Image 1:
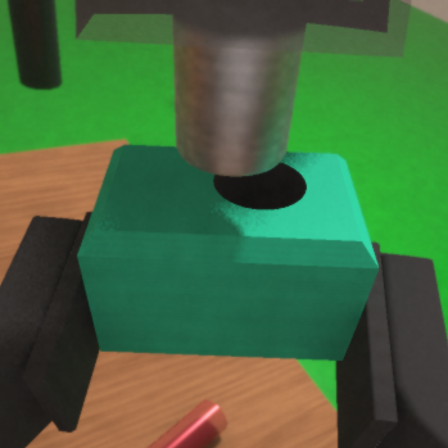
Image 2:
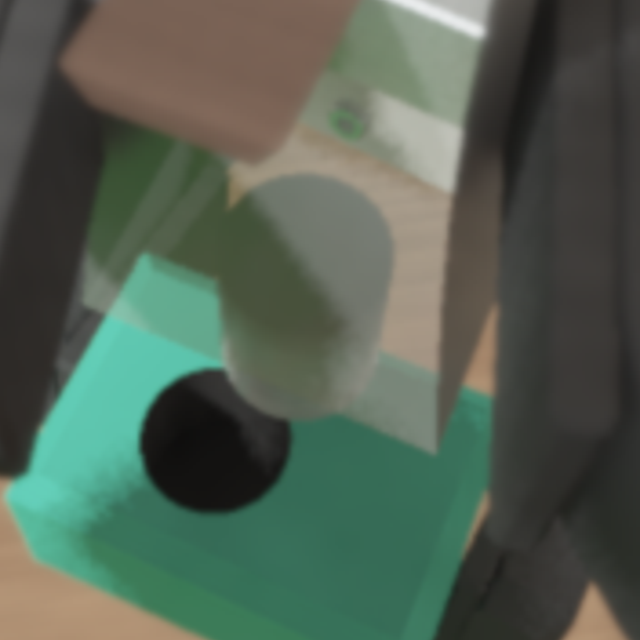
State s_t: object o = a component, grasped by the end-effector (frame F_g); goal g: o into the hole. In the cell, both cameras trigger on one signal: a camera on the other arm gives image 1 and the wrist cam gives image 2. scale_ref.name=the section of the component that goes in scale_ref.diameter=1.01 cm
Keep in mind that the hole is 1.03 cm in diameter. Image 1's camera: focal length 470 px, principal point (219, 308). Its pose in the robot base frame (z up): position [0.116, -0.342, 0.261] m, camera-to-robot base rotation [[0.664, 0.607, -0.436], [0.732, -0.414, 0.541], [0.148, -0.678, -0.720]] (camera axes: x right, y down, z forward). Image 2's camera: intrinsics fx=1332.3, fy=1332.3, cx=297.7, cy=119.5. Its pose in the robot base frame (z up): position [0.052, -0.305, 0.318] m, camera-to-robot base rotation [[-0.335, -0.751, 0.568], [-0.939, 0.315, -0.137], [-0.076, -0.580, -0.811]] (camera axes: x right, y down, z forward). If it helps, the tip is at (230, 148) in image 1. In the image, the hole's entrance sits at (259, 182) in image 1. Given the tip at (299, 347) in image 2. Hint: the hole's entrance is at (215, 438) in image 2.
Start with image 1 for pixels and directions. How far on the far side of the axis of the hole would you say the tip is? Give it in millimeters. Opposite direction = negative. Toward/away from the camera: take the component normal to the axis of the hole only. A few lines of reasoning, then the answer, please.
Image 1: tip at (230, 148), hole at (259, 182)
Image 2: tip at (299, 347), hole at (215, 438)
Let g be the gap along the axis, d the offset away from image 1's camera, and s the offset to the right in image 1
s ≈ -3.2 mm
In image 1 it looks 2.7 mm out along the axis: 0.85 g + 0.53 d + 0.02 s = 2.7
In image 2 it looks 5.2 mm out along the axis: 0.35 g - 0.79 d + 0.51 s = 5.2
Solving: g = 6.8 mm, d = -5.6 mm
Answer: -5.6
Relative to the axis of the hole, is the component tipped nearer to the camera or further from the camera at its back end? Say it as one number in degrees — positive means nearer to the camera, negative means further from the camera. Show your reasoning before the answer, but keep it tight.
If it were straight, the component would be seen about 62° from end-on
It's seen about 63° from end-on
Its back end leans 63 - 62 = 1° further from the camera, so its tip points nearer to the camera
Answer: -1
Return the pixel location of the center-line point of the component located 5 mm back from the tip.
(234, 92)
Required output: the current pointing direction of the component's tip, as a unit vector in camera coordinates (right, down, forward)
[-0.04, 0.69, 0.72]
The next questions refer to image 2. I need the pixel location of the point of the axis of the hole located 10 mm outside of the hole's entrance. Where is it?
(211, 380)
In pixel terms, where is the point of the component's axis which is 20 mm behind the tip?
(307, 192)
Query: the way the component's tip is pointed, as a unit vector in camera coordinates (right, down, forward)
[-0.02, 0.54, 0.84]
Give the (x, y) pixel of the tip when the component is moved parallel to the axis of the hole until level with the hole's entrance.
(296, 388)
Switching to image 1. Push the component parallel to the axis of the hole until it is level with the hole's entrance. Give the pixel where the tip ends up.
(227, 210)
